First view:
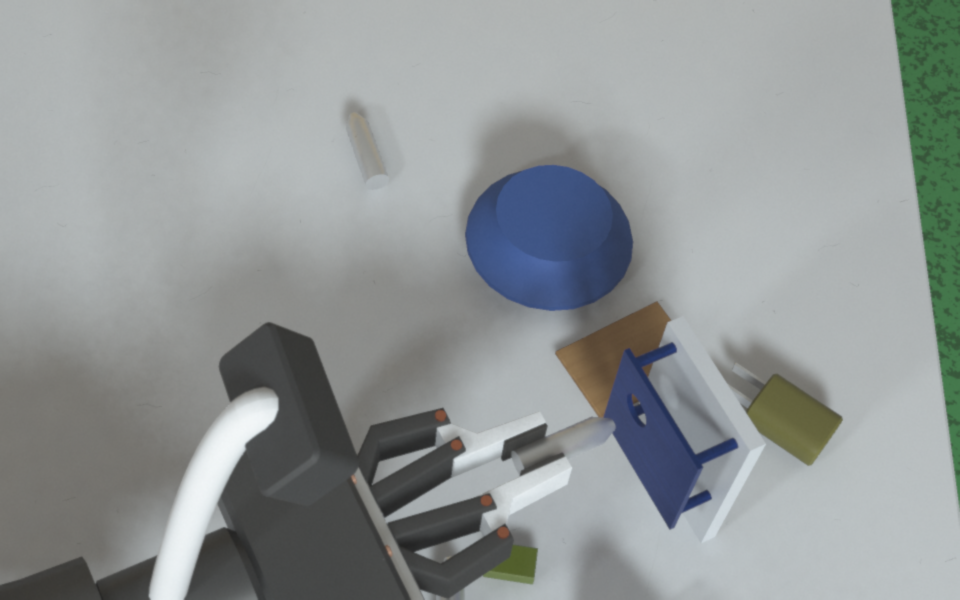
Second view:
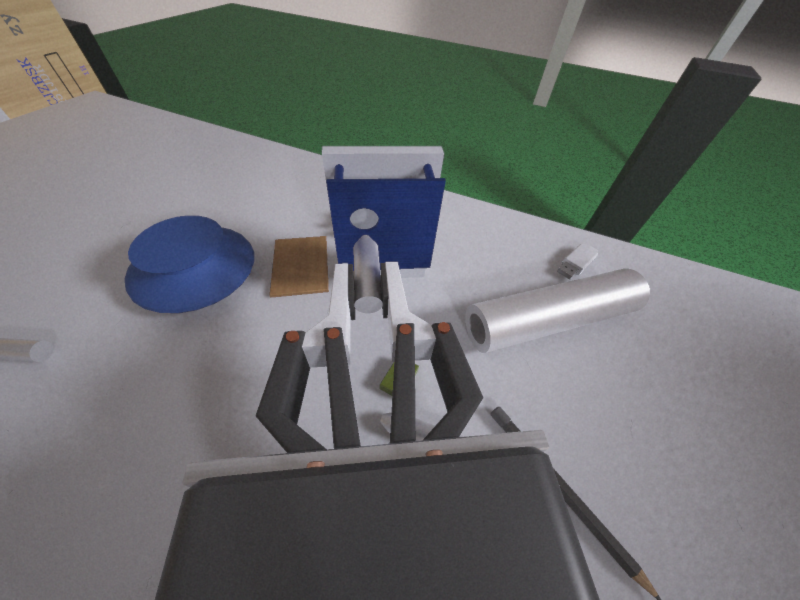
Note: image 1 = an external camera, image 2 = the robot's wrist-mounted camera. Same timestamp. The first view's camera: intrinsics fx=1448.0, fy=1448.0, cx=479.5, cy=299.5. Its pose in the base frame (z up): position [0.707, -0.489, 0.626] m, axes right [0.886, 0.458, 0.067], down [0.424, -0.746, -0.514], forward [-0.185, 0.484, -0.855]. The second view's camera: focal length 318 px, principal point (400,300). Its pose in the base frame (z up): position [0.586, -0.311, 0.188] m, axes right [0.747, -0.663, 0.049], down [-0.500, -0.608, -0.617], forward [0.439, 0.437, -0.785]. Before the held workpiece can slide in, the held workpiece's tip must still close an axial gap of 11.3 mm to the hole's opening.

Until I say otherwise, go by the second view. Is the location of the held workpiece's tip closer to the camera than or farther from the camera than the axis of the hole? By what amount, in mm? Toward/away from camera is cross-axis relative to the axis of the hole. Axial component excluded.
3.2 mm farther

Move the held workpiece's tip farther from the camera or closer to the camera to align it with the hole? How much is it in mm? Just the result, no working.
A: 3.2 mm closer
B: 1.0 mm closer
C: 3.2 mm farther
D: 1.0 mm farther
A

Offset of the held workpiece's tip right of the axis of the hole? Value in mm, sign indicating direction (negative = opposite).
0.1
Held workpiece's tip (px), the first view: (612,423)
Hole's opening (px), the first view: (636,410)
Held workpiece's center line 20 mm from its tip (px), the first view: (571,441)
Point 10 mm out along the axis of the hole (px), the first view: (616,419)
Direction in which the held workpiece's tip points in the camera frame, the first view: [0.89, -0.35, 0.28]
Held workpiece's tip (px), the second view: (365,238)
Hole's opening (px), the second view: (364,220)
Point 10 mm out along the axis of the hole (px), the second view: (364,232)
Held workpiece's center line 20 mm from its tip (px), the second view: (366,264)
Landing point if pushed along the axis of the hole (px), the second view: (364,225)
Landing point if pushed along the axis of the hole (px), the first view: (635,413)

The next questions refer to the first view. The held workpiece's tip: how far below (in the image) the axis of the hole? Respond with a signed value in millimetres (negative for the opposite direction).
1.2

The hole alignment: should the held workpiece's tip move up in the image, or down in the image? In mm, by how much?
1.2 mm up
